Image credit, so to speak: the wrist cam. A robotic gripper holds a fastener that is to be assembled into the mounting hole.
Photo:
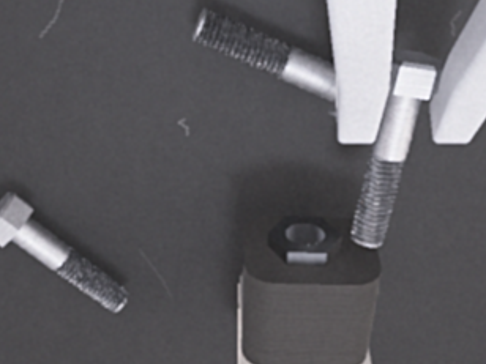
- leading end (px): (366, 239)
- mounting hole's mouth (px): (305, 234)
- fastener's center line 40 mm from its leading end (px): (409, 70)
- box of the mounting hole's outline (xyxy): [286, 223, 324, 245]
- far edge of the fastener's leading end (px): (366, 232)
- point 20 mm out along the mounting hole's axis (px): (311, 161)
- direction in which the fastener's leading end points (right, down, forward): [-0.15, 0.86, 0.49]
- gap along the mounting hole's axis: 2.8 mm
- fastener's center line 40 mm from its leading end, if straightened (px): (391, 78)
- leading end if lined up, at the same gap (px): (306, 224)
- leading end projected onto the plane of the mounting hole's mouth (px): (365, 248)
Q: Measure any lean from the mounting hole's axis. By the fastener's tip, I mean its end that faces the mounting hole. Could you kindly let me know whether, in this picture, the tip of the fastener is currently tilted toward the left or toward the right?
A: The tip is tilted toward the left.
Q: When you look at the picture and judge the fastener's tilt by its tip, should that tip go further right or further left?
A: The tip should go further right.
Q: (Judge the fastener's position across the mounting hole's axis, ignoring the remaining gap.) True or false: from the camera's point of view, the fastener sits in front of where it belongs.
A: True
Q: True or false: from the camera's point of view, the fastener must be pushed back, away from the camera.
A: True
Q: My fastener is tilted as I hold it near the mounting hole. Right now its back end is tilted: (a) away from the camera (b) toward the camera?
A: a
